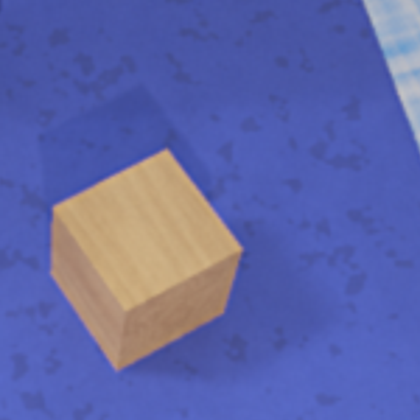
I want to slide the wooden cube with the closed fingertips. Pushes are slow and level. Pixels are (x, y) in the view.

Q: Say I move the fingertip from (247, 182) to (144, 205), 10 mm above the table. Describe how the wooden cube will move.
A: It slides, and turns counterclockwise by about 30° (seen from above).
